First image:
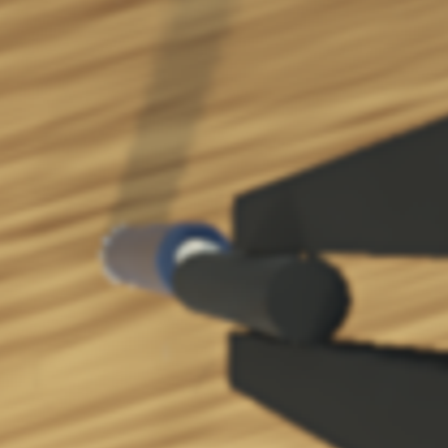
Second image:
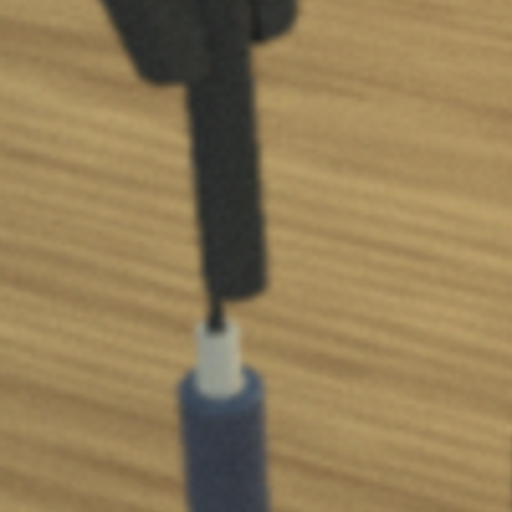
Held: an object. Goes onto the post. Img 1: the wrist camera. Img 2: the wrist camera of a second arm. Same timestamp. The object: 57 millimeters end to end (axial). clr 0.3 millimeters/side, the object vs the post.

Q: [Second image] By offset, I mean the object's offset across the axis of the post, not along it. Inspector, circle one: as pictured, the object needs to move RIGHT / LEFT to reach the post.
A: Left
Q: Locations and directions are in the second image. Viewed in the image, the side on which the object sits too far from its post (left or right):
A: Right
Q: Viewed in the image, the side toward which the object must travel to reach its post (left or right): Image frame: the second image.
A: Left
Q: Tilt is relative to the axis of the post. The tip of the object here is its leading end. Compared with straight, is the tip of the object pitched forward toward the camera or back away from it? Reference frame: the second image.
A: The tip is pitched forward toward the camera.
